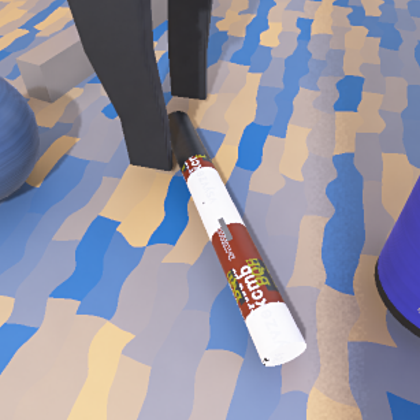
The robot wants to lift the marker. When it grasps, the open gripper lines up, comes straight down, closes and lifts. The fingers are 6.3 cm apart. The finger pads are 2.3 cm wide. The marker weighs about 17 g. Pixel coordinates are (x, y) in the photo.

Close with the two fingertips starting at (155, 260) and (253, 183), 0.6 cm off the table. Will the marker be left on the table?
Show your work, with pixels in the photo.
Way in: clear.
The fingers overlap it by 1.0 cm from their tips.
Width at the pads: 2.7 cm
Once gripped, the pads press on it head-on.
Weight: about 17 g
Center of mass: (216, 208), 0.0 cm horizontally from the middle of where it's gripped
The pads can hold that.
Answer: No
